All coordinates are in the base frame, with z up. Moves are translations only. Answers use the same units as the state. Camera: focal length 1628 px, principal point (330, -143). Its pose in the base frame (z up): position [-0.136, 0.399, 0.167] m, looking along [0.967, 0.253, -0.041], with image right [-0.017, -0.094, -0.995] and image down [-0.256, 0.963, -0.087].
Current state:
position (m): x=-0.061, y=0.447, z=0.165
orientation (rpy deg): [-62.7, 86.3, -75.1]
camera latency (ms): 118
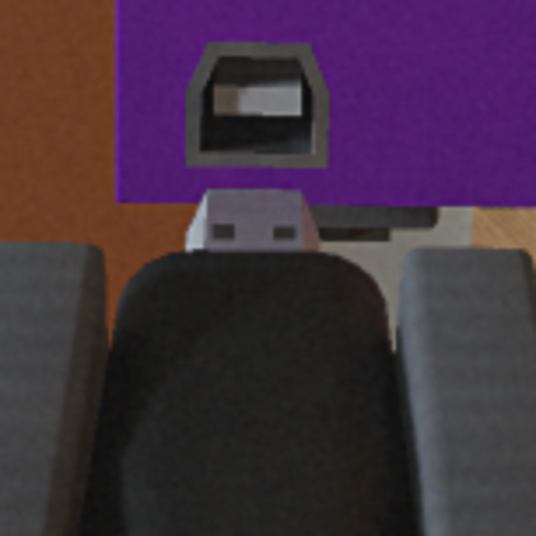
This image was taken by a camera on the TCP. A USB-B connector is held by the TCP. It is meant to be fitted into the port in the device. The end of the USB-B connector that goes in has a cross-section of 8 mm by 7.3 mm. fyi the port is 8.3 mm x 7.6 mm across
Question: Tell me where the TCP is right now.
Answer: x=-0.061, y=0.447, z=0.165
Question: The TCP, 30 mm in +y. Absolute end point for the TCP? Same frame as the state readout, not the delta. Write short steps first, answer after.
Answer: Now at x=-0.061, y=0.447, z=0.165
Move by x=0.000, y=0.030, z=0.000
x: -0.061 + 0.000 = -0.061
y: 0.447 + 0.030 = 0.477
z: 0.165 + 0.000 = 0.165
Final answer: x=-0.061, y=0.477, z=0.165
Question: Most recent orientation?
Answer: [-62.7, 86.3, -75.1]
